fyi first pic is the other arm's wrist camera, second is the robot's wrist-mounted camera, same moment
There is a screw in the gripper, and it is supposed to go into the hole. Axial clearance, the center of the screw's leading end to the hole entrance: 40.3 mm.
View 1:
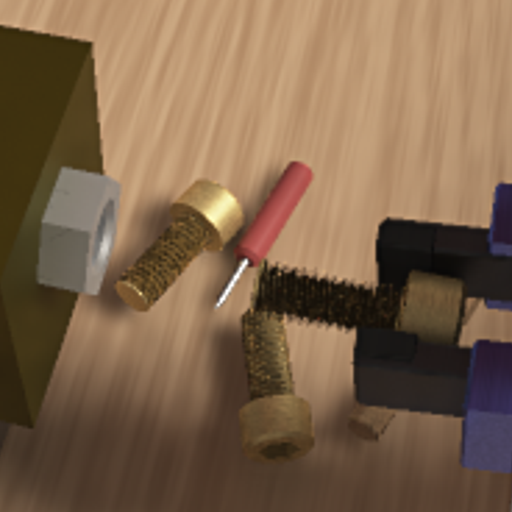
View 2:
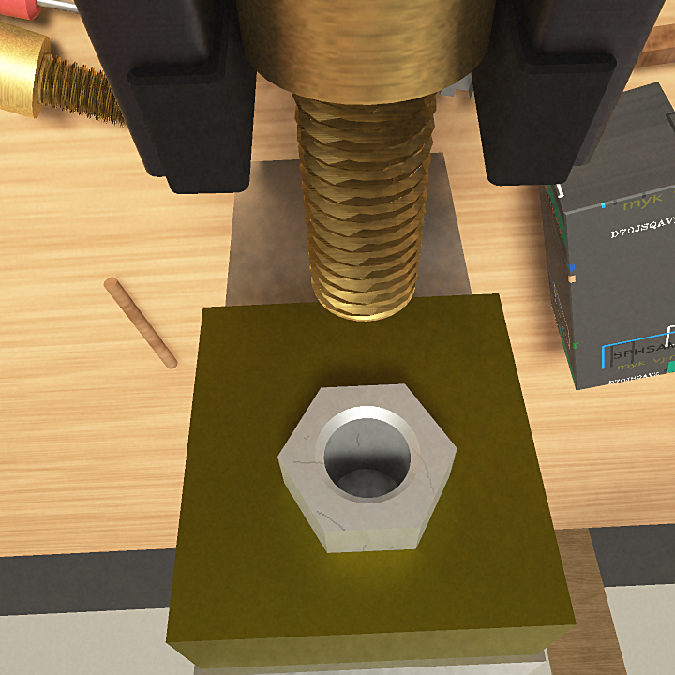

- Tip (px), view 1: (255, 286)
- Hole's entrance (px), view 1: (103, 237)
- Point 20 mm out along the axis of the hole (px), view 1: (178, 253)
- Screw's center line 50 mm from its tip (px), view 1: (445, 325)
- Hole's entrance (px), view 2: (367, 452)
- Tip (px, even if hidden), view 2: (364, 282)
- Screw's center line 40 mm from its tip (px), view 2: (365, 16)
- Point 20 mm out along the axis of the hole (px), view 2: (368, 400)
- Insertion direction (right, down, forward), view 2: [0.03, 0.58, 0.81]
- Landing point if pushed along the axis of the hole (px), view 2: (363, 412)
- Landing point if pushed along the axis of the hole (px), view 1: (105, 255)
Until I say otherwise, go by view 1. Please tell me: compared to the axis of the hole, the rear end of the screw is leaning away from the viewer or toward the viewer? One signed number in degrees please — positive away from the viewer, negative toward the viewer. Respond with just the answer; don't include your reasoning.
1
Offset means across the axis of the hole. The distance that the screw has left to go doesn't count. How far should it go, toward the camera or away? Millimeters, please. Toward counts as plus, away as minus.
+7.6 mm
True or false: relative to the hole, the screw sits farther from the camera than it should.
True
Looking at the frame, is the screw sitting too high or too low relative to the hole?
Too low
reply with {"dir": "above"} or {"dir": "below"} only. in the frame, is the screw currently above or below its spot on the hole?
{"dir": "below"}
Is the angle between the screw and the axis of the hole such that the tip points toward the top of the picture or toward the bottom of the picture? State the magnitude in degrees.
0°
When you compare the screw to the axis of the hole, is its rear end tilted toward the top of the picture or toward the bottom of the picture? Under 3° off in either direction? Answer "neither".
neither
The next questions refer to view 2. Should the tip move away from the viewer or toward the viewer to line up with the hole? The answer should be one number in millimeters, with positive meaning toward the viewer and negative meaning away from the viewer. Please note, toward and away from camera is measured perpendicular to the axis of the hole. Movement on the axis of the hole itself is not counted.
8.7
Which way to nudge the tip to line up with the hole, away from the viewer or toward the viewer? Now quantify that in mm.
Toward, 8.7 mm
